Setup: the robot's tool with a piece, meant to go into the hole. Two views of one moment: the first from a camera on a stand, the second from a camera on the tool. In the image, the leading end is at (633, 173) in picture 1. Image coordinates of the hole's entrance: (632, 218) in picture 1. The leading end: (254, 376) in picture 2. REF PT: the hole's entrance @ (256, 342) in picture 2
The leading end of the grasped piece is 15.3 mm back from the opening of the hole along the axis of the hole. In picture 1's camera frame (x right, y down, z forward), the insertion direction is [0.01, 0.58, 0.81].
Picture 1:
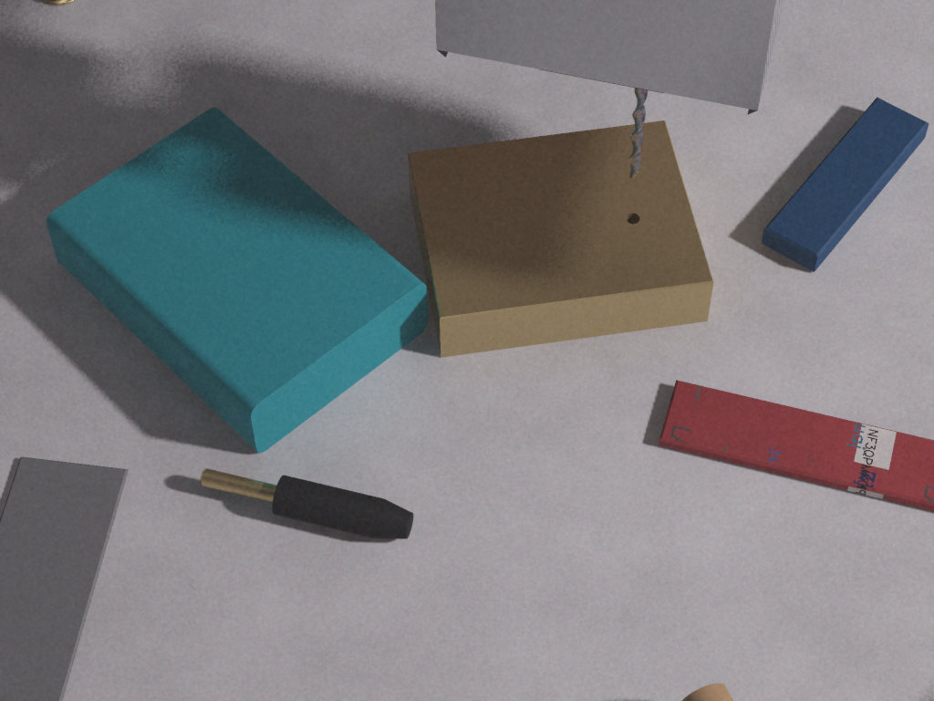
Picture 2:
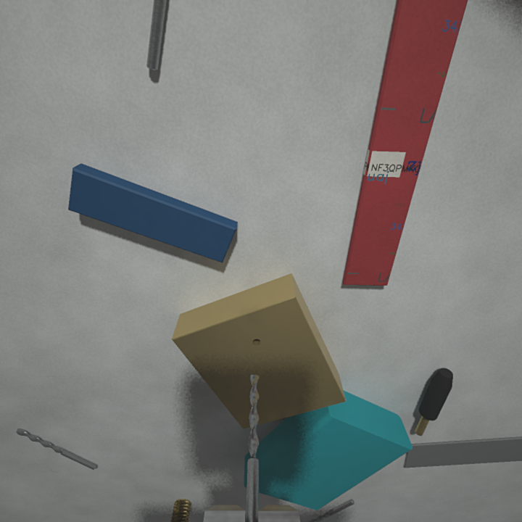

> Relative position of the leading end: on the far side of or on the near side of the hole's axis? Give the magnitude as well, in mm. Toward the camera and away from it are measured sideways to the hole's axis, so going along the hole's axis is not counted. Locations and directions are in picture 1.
Far side, 1 mm

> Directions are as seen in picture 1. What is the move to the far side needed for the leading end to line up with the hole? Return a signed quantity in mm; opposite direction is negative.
-1

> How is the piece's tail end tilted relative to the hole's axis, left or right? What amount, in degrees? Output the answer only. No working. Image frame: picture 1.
0°

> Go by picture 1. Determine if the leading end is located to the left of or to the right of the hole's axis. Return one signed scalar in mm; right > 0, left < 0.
-1
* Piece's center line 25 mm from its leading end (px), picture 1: (640, 99)
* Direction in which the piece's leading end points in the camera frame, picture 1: [0.01, 0.58, 0.81]
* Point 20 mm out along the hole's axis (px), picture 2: (255, 385)
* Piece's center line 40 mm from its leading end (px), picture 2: (252, 511)
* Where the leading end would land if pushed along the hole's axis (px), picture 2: (255, 343)
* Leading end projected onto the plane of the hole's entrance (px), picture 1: (629, 216)
